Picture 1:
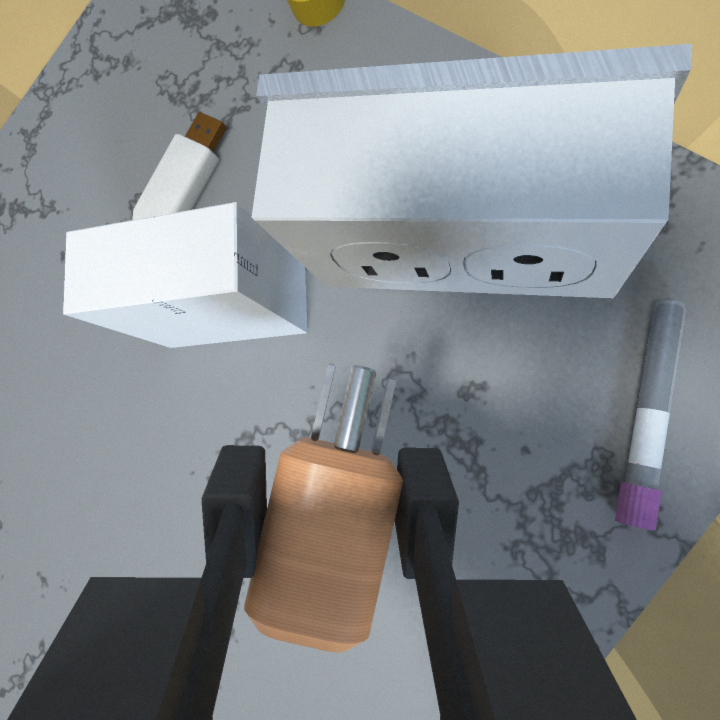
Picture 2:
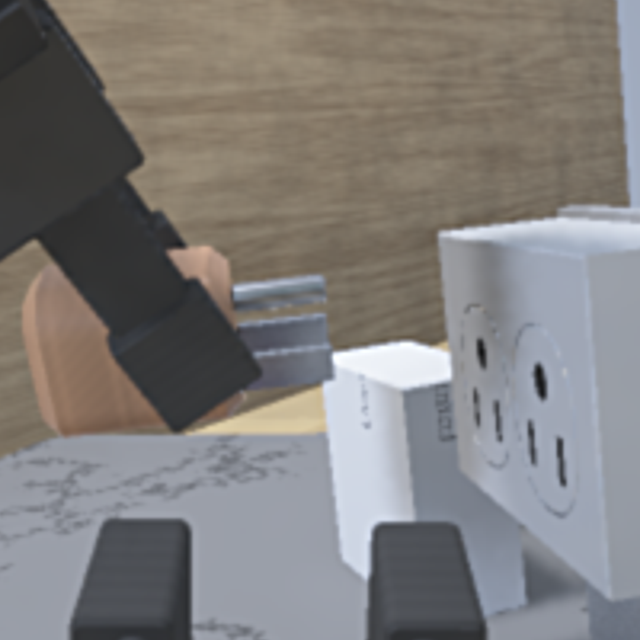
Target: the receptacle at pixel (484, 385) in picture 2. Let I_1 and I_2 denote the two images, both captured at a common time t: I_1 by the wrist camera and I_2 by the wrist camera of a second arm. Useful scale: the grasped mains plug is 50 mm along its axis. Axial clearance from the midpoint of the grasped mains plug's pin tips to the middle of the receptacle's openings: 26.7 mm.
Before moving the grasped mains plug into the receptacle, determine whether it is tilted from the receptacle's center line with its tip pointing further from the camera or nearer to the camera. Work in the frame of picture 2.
nearer

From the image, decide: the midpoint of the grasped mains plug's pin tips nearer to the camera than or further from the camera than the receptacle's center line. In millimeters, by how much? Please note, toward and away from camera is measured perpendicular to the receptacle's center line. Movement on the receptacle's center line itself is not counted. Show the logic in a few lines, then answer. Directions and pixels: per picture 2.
Picture 2: tip at [328, 319], receptacle at [484, 385]
Picture 1: tip at [363, 369], receptacle at [391, 264]
Let g be the gap along the axis, d the offset away from picture 2's camera, and s the offset downward in picture 2
s ≈ -15.2 mm
In picture 2 it looks 24.7 mm out along the axis: 0.96 g + 0.27 d + 0.01 s = 24.7
In picture 1 it looks -3.3 mm across the axis (right is positive): -0.92 d + 0.39 s = -3.3
Solving: g = 26.7 mm, d = -2.9 mm
Answer: 2.9 mm nearer

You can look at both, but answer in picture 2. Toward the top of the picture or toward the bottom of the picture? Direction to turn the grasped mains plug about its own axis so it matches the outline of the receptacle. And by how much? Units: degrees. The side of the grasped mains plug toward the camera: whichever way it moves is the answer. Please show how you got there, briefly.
Across its tip, its midline runs from [323, 275] to [332, 361]
Matched to the receptacle, that would run from [322, 272] to [333, 366]
So it's rolled about 17° toward the bottom of the picture
Answer: 17° up

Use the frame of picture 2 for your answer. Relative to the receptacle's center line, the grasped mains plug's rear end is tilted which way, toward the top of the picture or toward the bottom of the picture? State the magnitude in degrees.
1° up

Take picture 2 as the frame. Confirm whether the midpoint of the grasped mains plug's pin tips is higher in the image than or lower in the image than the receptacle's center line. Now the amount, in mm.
15.2 mm higher
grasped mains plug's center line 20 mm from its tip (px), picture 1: [340, 469]
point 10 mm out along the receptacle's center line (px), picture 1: [386, 307]
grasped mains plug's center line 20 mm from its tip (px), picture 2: [212, 332]
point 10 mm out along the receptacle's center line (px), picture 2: [430, 393]
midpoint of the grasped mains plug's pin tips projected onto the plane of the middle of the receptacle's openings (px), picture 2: [477, 299]
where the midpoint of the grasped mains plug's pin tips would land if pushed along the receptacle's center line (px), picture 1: [377, 240]

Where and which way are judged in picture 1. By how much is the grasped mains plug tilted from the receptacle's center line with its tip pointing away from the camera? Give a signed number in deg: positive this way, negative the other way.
-2

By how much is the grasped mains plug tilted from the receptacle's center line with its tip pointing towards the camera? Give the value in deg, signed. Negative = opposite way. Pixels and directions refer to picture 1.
+2

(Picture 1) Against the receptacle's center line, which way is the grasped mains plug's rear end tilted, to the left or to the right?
left

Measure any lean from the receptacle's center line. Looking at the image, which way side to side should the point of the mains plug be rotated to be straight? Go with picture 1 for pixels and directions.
Left
